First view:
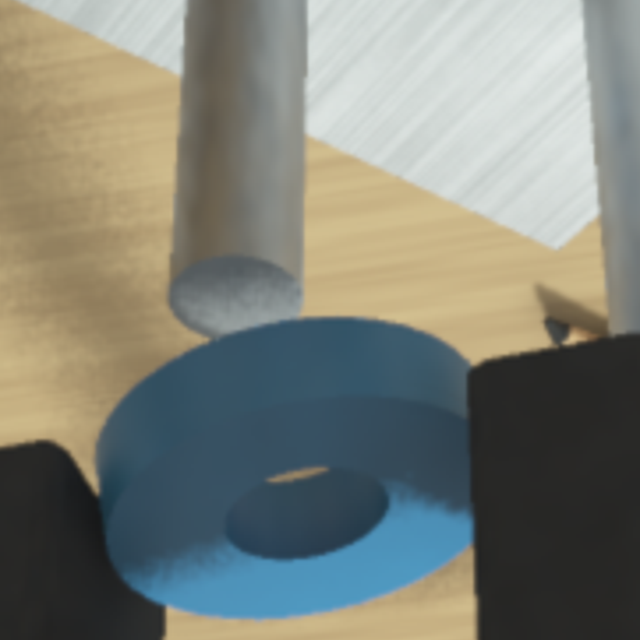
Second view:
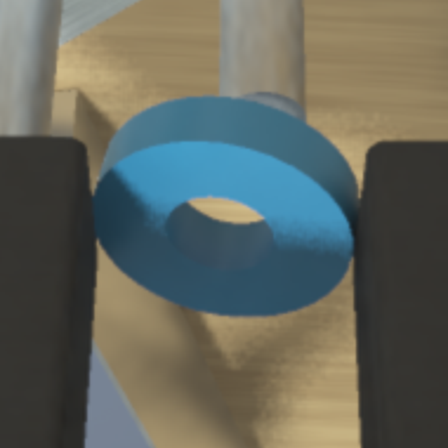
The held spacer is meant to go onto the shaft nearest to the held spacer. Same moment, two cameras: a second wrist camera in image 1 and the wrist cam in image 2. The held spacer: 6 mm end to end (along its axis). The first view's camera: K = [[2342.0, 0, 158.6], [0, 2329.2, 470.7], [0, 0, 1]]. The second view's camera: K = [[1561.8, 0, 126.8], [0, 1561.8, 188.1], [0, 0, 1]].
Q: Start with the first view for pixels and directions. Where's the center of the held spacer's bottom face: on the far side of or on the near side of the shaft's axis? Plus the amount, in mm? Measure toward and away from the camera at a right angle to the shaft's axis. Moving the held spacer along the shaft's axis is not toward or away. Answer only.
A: far side, 1.1 mm
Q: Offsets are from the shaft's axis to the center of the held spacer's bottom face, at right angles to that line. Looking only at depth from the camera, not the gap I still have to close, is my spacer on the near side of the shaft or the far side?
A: It's on the far side.
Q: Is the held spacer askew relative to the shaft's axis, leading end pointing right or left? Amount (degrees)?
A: left, 11 degrees
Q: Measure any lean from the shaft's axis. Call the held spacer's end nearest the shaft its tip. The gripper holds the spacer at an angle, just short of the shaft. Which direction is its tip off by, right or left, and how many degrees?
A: Left, 11 degrees
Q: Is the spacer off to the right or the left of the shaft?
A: It's off to the right.
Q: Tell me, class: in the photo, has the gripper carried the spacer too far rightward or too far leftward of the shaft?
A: It has carried it too far rightward.
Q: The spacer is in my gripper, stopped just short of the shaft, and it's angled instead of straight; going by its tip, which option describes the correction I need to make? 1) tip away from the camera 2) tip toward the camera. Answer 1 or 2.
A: 1
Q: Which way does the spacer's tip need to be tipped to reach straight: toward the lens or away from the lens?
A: Away from the lens, by 2°.
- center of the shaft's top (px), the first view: [235, 299]
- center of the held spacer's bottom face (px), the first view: [289, 435]
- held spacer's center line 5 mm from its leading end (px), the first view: [304, 503]
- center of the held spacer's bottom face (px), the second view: [230, 187]
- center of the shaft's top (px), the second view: [262, 119]
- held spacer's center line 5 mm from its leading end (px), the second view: [221, 227]
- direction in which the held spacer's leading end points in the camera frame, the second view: [0.22, -0.73, 0.65]
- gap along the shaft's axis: 9.8 mm
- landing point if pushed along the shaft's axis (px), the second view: [231, 105]
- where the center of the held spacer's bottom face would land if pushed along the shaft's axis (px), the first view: [291, 312]
